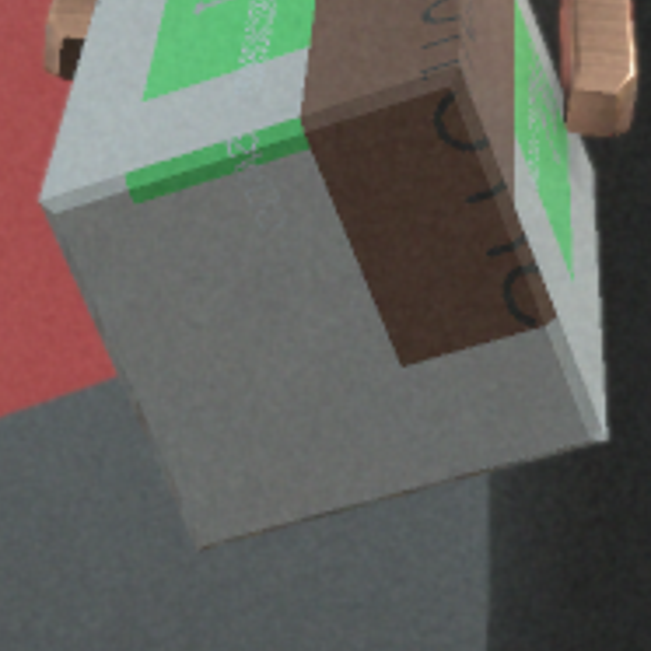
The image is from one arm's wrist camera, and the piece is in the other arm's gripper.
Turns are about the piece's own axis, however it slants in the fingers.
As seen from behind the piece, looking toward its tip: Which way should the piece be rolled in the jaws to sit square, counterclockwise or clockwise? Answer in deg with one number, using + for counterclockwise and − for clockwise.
27

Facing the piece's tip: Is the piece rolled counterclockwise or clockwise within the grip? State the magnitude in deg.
27° counterclockwise

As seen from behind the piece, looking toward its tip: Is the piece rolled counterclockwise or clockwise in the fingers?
clockwise

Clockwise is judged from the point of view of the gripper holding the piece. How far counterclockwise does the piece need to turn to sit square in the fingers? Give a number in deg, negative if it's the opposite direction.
27
